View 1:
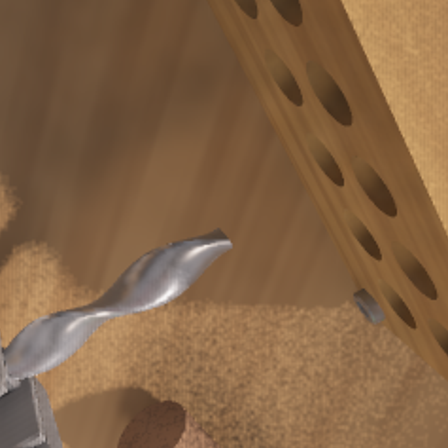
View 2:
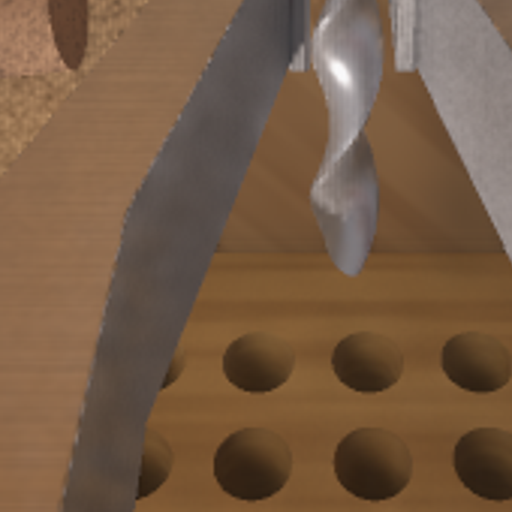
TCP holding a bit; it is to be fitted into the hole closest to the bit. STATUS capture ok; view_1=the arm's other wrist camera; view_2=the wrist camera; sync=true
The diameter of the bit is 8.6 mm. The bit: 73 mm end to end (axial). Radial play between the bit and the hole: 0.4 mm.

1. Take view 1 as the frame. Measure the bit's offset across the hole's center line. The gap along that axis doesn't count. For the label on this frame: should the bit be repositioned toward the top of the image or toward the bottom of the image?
Top
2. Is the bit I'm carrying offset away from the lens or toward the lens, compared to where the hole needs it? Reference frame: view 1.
It's offset away from the lens.
